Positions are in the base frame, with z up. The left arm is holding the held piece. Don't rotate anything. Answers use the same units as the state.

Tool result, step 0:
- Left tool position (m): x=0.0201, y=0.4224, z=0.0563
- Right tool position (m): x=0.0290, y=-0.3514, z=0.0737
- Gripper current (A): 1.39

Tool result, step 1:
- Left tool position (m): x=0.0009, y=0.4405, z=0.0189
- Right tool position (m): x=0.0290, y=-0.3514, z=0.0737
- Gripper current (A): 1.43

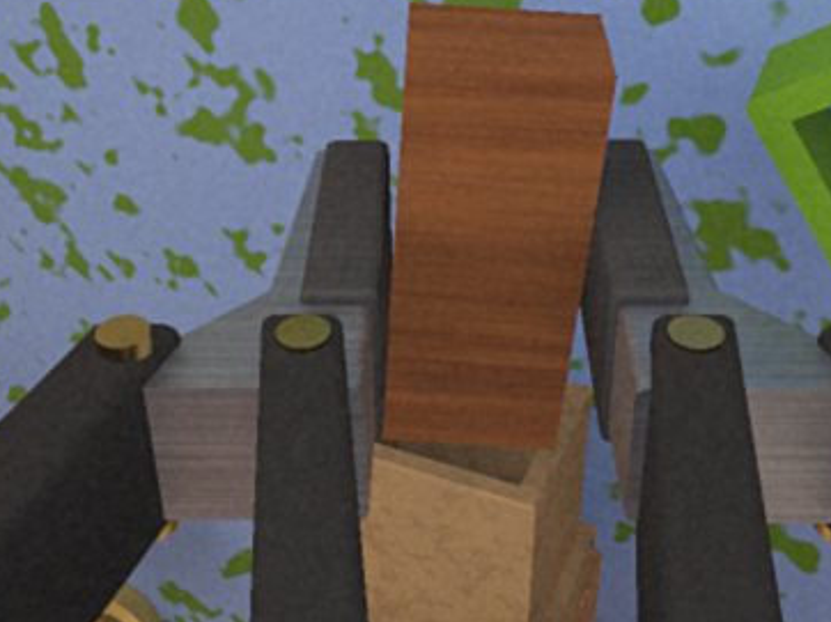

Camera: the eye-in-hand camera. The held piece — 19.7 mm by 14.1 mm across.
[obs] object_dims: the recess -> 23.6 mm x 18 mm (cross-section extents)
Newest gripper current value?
1.43 A

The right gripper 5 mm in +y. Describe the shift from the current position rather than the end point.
x=0.0000, y=0.0050, z=0.0000

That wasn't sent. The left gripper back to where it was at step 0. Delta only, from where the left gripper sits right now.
x=0.0192, y=-0.0181, z=0.0374
